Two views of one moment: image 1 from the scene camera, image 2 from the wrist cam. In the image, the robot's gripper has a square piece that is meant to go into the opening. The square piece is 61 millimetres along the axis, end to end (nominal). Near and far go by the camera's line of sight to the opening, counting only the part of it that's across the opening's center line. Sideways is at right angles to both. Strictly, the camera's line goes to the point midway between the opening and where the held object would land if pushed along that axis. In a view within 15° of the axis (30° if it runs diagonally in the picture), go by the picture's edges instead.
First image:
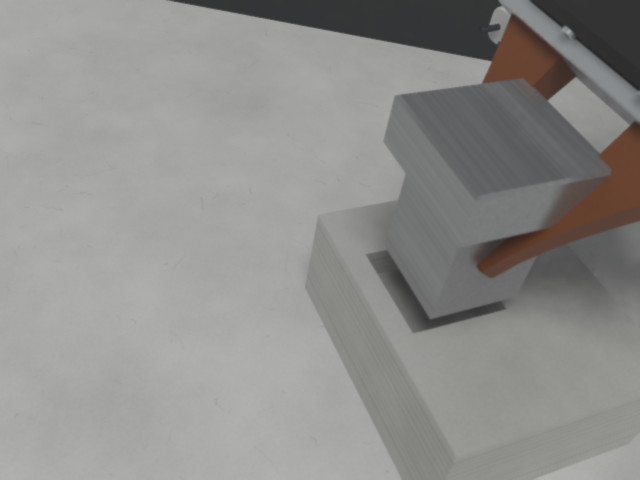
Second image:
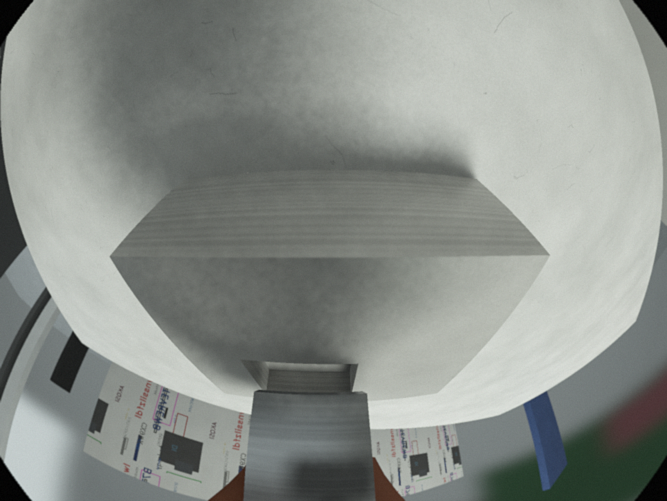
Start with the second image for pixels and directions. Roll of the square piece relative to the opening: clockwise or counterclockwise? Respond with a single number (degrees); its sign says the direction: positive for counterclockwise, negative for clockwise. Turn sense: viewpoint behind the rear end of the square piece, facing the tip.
0
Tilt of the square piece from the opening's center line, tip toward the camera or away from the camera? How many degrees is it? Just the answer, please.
0°
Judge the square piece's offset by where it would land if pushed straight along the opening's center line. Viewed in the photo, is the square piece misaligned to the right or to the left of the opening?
Right
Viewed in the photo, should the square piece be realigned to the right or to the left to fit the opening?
Left
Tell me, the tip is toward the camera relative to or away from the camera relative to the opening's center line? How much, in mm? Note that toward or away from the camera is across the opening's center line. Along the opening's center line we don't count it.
1 mm toward
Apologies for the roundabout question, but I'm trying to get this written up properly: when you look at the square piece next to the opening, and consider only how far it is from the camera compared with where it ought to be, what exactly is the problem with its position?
It's too close to the camera
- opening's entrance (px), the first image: (434, 281)
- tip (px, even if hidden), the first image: (448, 273)
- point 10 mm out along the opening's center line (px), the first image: (441, 261)
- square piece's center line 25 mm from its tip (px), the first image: (468, 221)
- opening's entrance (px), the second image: (303, 383)
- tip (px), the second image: (313, 404)
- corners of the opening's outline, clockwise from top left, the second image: (239, 359), (358, 363), (350, 397), (265, 394)
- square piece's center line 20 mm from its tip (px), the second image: (313, 458)
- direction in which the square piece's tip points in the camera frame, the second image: [-0.02, -0.64, 0.76]
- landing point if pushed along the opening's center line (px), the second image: (314, 383)
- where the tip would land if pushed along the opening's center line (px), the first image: (442, 289)
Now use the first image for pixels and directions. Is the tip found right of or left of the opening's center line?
right
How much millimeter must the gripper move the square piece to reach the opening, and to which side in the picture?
3 mm to the left
